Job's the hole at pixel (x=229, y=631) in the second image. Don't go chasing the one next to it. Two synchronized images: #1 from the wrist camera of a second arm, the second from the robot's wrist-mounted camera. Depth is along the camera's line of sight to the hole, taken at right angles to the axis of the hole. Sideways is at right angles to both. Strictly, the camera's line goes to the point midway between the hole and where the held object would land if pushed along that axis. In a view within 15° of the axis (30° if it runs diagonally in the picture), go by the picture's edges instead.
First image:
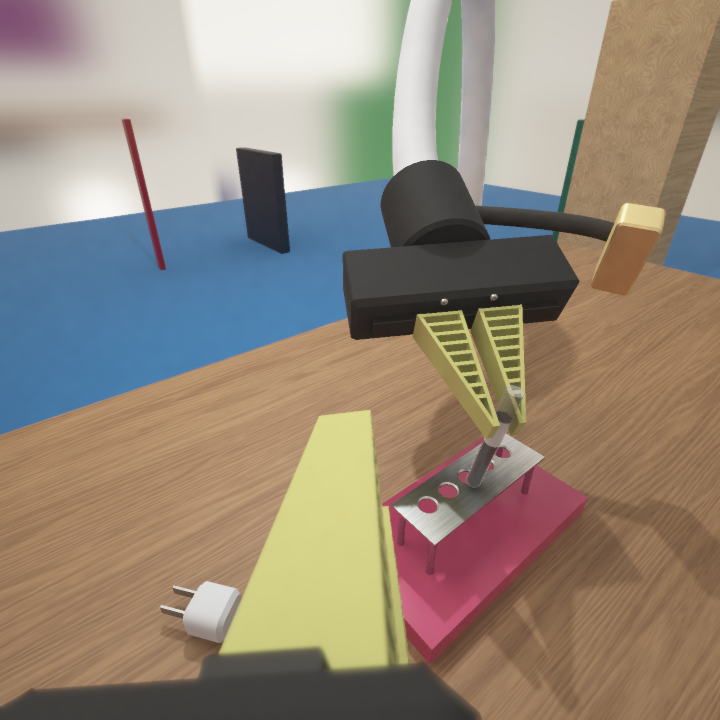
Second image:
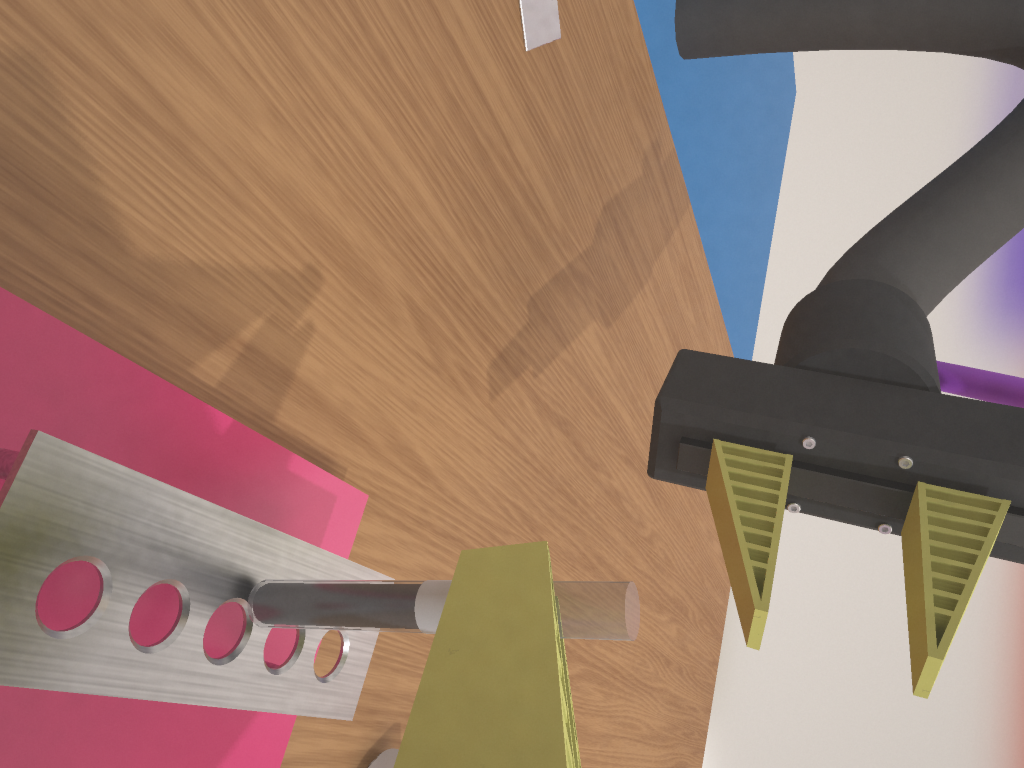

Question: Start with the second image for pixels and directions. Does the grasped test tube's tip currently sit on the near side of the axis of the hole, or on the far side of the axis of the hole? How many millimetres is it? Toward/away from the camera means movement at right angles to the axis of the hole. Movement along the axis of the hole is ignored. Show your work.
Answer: The second image: leading end at (262, 603), hole at (229, 631)
The first image: leading end at (472, 482), hole at (467, 476)
Let g be the gap along the axis, d the offset away from the second image's camera, and s the offset downward in the second image
s ≈ -7.2 mm
In the second image it looks 4.3 mm out along the axis: 0.75 g + 0.66 d + 0.02 s = 4.3
In the first image it looks -3.0 mm out along the axis: 0.72 g - 0.58 d + 0.39 s = -3.0
Solving: g = 2.7 mm, d = 3.7 mm
Answer: far side, 3.7 mm
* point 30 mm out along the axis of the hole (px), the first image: (473, 442)
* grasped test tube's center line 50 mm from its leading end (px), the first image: (496, 430)
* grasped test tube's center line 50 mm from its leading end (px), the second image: (468, 607)
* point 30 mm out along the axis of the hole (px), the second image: (343, 665)
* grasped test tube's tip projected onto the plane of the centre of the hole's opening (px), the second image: (252, 600)
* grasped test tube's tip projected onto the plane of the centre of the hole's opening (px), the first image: (472, 484)
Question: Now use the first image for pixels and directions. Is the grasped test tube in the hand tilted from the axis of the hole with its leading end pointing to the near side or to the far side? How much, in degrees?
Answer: far side, 4 degrees
